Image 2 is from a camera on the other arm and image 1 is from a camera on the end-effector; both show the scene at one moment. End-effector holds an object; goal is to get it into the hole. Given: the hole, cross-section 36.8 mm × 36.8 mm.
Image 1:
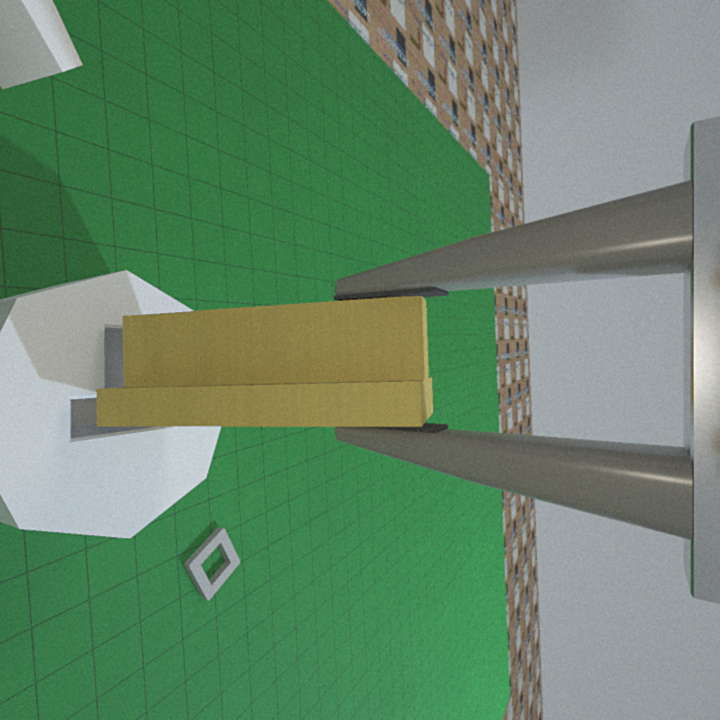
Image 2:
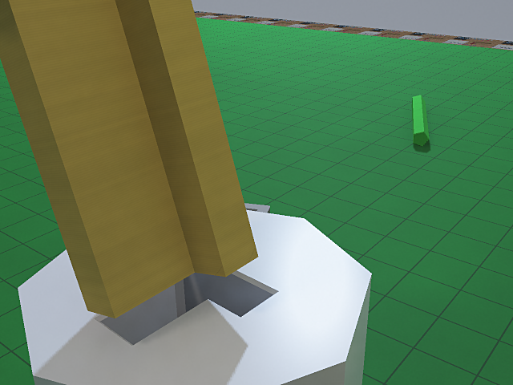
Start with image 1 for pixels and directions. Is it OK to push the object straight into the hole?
No. Tilt the object's tail end 17° nearer to the camera, pivoting on its leading end. Shift the object 3.9 mm toward the bottom of the picture. Then guide it straight in.
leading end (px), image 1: [136, 368]
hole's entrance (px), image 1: [126, 379]
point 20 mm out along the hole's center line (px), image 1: [161, 379]
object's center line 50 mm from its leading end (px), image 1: [268, 363]
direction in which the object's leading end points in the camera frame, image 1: [-0.97, 0.03, 0.24]
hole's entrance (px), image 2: [174, 295]
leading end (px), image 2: [161, 280]
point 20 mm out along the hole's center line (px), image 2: [168, 228]
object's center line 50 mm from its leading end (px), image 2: [100, 84]
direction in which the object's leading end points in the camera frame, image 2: [0.24, 0.94, 0.23]
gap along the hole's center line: 6.6 mm
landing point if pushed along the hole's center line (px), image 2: [163, 302]
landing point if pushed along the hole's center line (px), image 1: [125, 368]
